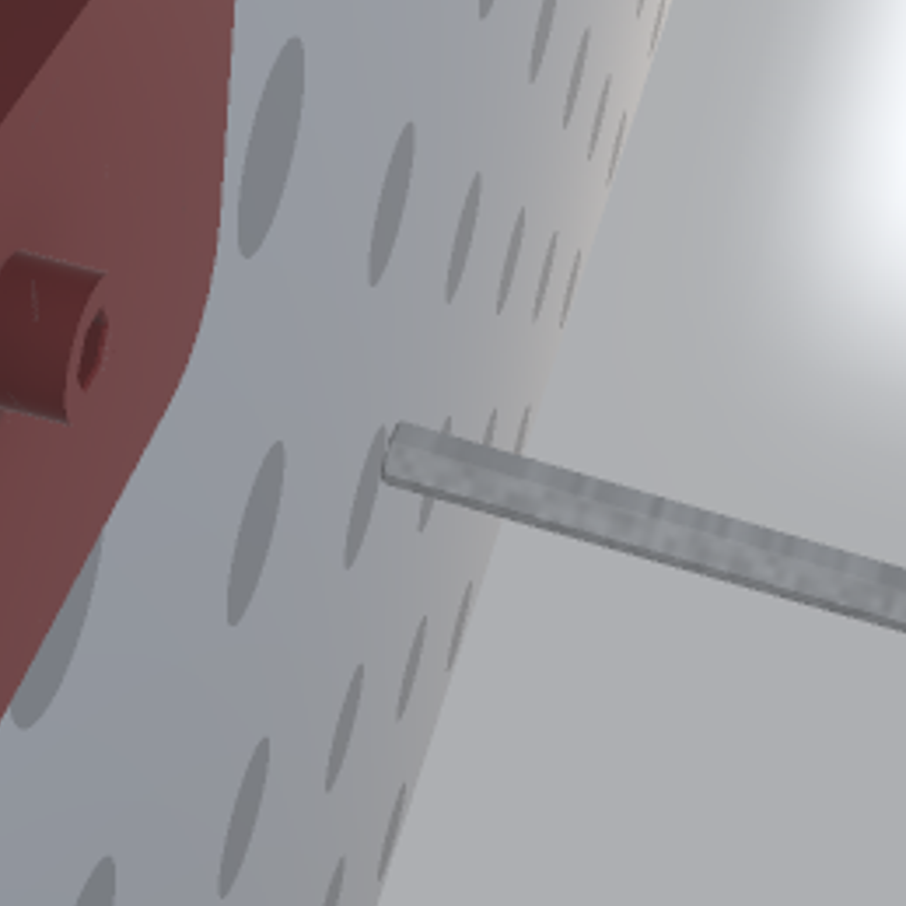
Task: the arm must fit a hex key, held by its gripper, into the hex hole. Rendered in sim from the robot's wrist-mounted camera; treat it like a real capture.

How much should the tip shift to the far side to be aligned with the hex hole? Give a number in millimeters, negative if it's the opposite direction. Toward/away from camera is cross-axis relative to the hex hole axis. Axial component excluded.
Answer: 1.7
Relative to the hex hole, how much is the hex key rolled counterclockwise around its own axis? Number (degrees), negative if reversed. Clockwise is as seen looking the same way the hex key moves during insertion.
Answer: 0
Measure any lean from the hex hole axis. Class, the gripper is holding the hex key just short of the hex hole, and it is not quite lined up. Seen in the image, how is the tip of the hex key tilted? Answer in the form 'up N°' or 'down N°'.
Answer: up 2°
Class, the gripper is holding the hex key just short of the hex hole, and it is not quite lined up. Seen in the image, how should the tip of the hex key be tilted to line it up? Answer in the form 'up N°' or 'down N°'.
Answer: down 2°
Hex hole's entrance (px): (92, 350)
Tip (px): (389, 451)
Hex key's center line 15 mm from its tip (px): (688, 538)
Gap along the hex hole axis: 14.5 mm
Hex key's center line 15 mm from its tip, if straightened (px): (691, 527)
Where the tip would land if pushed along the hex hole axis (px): (77, 373)
